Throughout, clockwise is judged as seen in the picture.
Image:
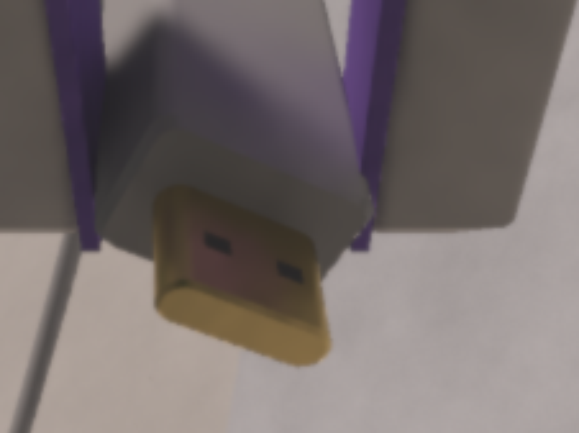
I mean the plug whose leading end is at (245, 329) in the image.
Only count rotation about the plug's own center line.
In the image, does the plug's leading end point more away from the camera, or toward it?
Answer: Toward

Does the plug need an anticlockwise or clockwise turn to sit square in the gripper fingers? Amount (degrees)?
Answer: 29° anticlockwise
